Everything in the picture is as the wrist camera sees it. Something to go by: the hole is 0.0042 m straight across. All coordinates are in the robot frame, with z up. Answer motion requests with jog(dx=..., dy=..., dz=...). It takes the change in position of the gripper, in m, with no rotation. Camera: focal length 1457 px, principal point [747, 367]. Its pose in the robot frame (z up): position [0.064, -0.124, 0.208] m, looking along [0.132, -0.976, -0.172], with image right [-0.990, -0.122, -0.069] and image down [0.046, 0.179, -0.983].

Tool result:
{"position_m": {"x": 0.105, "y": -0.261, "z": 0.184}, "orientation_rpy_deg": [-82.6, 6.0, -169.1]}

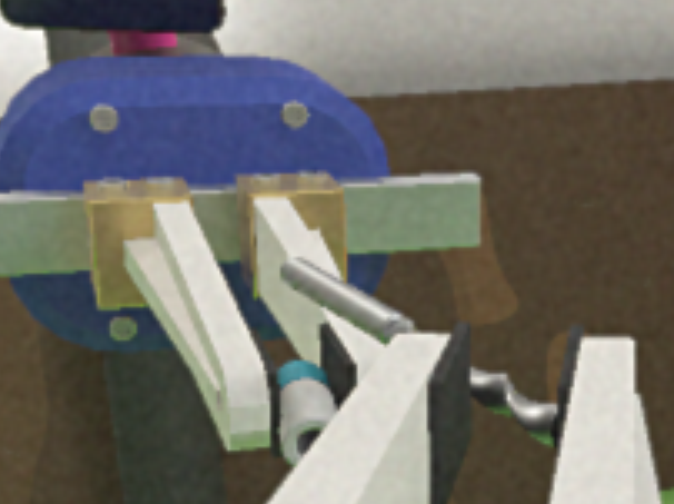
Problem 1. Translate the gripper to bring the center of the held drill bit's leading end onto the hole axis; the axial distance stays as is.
jog(dx=0.002, dy=-0.004, dz=-0.023)

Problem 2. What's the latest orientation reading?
[-82.6, 6.0, -169.1]
